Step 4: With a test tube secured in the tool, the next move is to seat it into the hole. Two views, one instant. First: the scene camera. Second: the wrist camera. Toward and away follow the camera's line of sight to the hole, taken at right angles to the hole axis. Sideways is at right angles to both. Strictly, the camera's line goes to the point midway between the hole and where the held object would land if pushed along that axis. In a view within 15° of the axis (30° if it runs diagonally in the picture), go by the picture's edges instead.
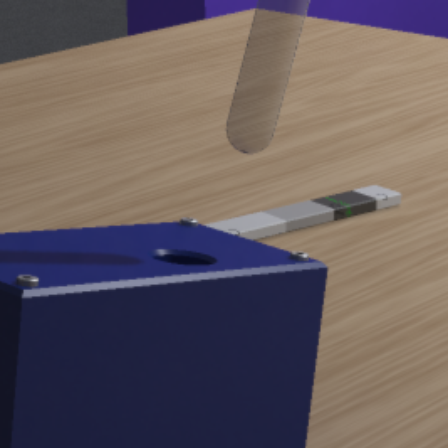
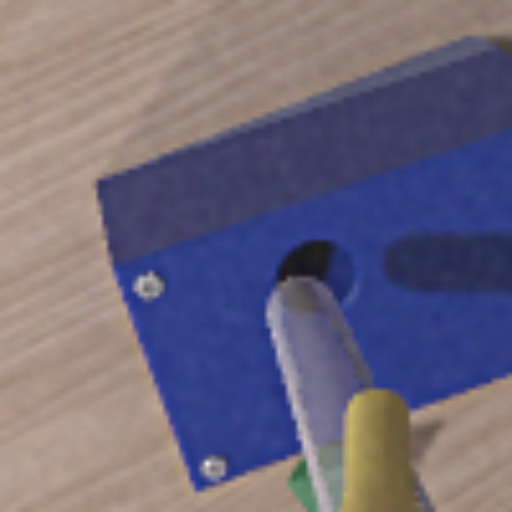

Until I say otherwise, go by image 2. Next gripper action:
Tilt the test tube's back end 2 deg right and 9 deg away from the camera, pivoting on its leading end. Move the test tube 5.3 mm right and 11.5 mm away from the camera. Then slide it straight in.
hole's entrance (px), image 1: (182, 257)
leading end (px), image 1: (244, 152)
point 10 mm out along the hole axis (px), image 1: (186, 217)
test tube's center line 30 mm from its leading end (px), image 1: (275, 32)
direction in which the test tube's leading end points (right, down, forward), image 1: [-0.27, 0.91, 0.31]
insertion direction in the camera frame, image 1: [-0.12, 0.95, 0.28]
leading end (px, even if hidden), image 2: (298, 302)
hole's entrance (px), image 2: (318, 279)
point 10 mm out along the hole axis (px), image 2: (330, 298)
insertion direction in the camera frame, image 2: [-0.25, -0.32, 0.92]
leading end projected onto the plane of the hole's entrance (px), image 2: (268, 245)
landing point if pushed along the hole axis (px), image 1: (231, 264)
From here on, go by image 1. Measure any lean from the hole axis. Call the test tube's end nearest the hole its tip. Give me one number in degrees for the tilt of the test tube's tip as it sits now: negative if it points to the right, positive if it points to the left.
+8°
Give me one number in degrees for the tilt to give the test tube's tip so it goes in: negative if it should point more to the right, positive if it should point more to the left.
-8°
